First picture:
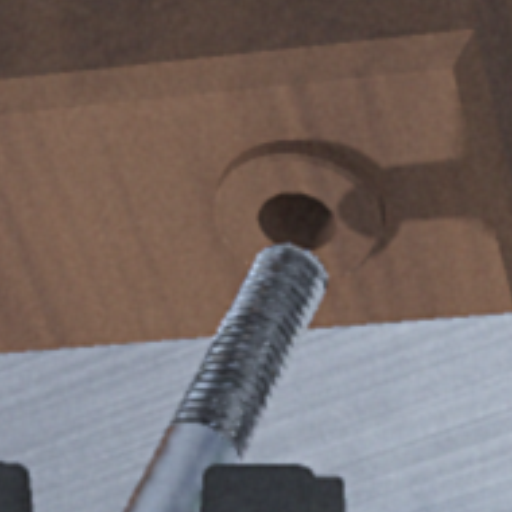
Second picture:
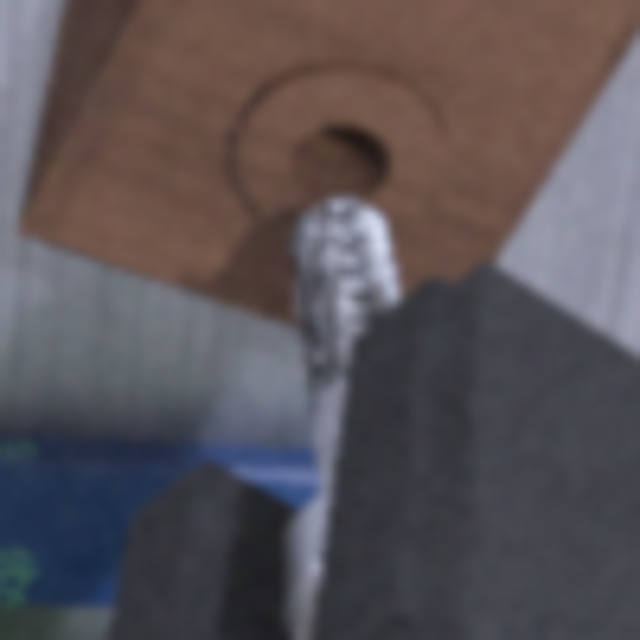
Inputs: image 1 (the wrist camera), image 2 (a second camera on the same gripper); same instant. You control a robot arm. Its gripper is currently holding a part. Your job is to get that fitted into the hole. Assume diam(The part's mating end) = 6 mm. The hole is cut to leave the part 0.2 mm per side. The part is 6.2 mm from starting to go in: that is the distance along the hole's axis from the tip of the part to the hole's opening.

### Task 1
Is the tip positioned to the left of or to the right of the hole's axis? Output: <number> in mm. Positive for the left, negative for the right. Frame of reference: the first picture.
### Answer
-0.6
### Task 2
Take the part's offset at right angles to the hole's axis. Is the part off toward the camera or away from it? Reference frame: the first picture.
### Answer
toward
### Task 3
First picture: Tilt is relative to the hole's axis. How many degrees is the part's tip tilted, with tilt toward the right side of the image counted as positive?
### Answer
10°
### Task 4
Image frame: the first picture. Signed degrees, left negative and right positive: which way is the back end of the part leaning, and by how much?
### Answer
-10°
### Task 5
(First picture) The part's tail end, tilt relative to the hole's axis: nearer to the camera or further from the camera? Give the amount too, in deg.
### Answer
further, 2°
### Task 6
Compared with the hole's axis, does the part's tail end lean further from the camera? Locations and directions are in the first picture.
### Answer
yes
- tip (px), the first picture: [293, 270]
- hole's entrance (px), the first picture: [297, 222]
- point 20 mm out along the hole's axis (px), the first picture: [253, 407]
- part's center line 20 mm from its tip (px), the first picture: [196, 460]
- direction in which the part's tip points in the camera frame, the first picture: [0.29, -0.57, 0.77]
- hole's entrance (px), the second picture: [341, 163]
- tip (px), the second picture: [339, 239]
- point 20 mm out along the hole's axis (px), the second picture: [329, 380]
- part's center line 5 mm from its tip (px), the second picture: [345, 281]
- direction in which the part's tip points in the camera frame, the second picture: [-0.22, -0.37, 0.90]
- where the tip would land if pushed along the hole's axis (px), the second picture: [342, 175]
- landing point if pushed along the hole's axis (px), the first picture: [305, 216]
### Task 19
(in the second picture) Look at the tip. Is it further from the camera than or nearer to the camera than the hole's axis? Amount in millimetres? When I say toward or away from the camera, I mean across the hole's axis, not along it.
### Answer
further, 1.0 mm
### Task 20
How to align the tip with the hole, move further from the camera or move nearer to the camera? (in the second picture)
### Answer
nearer
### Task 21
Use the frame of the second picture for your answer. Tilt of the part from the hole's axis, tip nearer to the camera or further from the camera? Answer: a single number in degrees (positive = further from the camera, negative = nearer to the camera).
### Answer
9
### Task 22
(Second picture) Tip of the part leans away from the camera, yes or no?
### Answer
Yes
